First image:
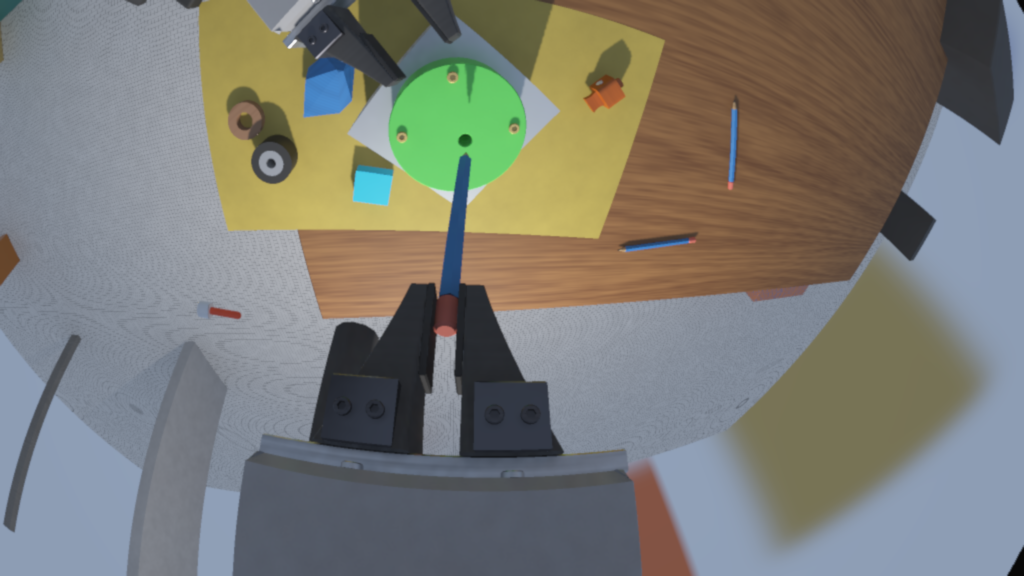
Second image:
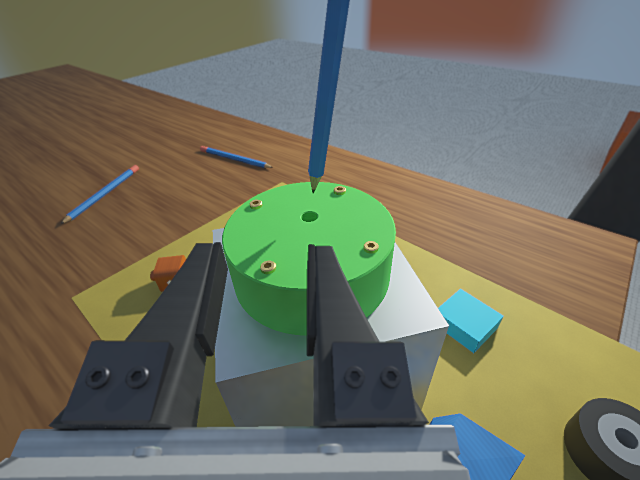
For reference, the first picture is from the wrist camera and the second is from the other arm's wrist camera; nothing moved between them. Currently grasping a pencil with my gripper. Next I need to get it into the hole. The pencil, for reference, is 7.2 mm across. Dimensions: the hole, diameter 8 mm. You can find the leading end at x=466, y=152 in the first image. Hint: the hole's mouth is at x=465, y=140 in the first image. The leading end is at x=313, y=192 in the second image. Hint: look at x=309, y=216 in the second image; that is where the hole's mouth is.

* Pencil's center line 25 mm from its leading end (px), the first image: x=463, y=173
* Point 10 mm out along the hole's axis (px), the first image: x=467, y=146
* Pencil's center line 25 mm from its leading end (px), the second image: x=319, y=143
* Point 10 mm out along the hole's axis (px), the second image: x=308, y=198
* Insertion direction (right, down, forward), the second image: [0.04, 0.77, 0.64]
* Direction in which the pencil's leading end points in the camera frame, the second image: [-0.12, 0.73, 0.67]
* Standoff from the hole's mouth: 11.7 mm
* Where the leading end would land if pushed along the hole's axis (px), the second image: x=314, y=213
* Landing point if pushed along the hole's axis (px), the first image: x=464, y=145
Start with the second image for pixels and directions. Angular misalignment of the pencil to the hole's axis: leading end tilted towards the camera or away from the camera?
Away
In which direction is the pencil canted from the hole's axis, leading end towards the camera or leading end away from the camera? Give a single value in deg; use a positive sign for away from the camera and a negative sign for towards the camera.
3
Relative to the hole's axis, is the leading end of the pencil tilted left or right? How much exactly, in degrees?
9° left
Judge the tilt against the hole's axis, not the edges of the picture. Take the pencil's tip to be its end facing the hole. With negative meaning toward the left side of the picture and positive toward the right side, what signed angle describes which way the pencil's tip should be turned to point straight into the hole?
+9°
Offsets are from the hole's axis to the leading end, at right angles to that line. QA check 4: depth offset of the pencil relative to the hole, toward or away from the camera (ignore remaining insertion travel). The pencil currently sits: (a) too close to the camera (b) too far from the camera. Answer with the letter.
b
